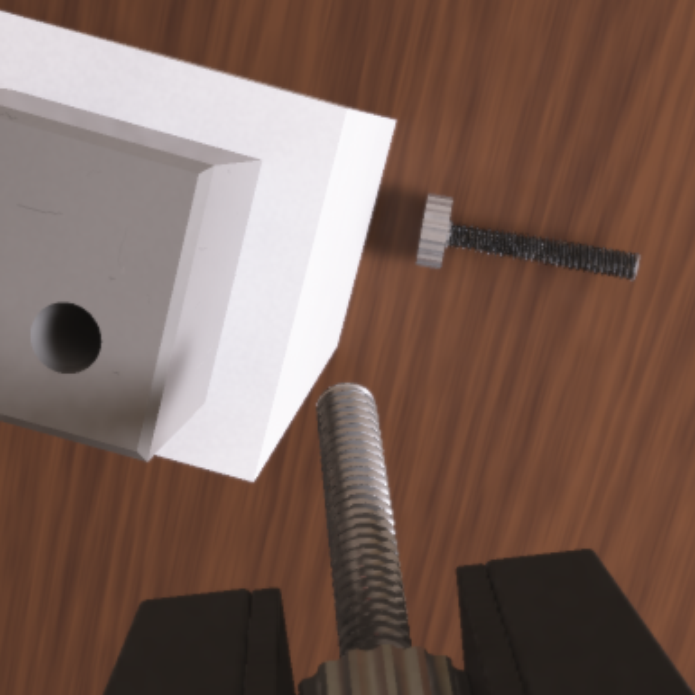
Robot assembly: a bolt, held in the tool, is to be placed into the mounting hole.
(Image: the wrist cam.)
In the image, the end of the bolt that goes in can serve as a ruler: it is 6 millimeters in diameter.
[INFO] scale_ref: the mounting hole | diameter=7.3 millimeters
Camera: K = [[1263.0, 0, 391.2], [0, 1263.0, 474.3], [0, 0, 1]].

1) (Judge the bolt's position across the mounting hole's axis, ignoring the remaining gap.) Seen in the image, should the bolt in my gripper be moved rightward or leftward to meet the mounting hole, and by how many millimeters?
Leftward, 28.5 mm

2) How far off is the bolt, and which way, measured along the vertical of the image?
6.0 mm toward the bottom

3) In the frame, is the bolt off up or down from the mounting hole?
down

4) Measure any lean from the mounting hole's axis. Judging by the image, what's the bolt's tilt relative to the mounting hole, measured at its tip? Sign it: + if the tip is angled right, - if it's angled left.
-9°

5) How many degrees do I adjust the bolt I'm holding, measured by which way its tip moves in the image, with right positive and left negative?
9°

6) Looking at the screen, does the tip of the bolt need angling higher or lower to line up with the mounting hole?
Lower
